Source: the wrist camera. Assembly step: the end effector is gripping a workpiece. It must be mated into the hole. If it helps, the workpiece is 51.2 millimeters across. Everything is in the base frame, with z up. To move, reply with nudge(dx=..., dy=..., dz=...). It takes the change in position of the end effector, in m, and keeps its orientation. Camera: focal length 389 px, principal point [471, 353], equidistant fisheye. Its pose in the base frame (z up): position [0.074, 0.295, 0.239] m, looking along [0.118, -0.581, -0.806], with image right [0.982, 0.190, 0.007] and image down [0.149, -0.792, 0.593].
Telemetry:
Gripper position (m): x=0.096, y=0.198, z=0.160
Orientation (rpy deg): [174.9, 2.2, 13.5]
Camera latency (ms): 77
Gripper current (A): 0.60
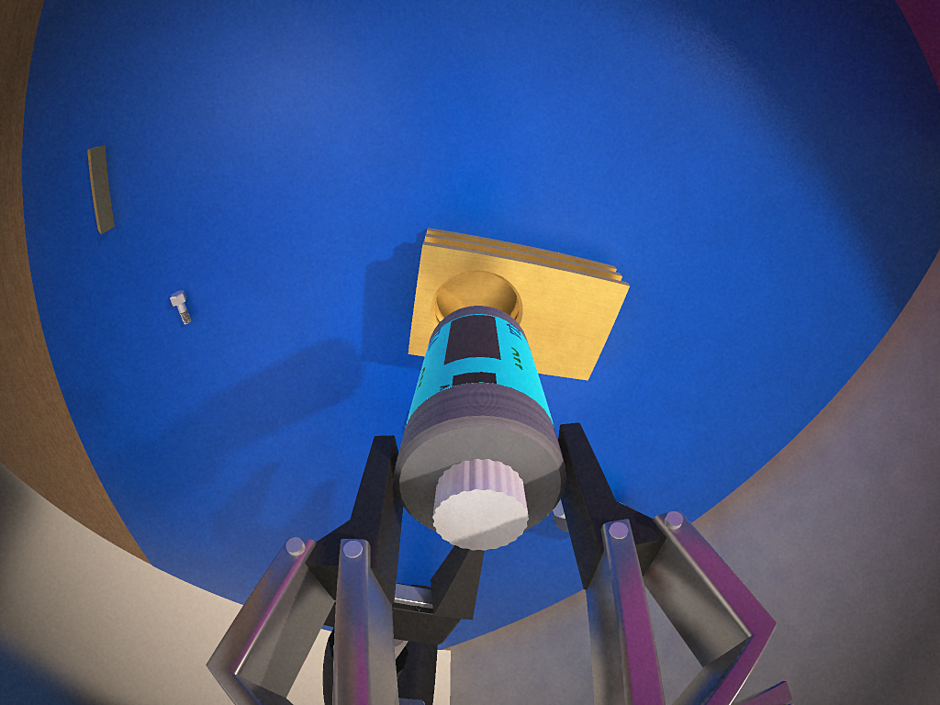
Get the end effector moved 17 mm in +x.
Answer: nudge(dx=0.017, dy=0.000, dz=0.000)

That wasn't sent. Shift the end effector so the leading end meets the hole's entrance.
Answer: nudge(dx=0.001, dy=-0.005, dz=-0.048)
